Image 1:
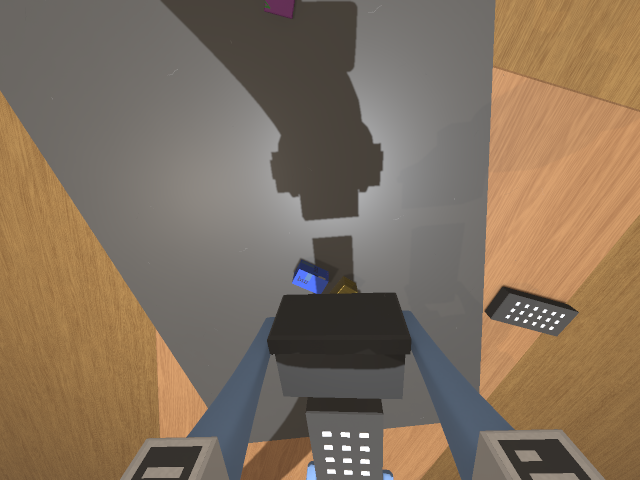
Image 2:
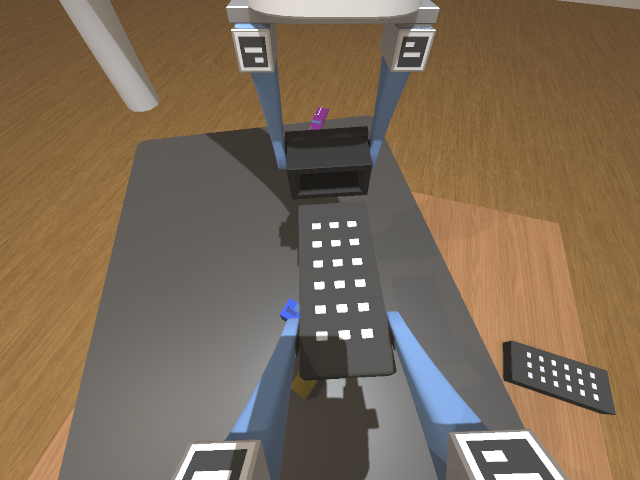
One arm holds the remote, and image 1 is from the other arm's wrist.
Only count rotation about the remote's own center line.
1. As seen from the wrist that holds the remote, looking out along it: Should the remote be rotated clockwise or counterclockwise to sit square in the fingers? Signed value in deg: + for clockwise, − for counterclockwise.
-3
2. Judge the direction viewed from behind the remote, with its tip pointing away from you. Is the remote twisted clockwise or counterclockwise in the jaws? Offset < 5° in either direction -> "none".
none
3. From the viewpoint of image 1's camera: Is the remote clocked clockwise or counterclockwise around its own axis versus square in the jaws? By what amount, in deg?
counterclockwise, 3°
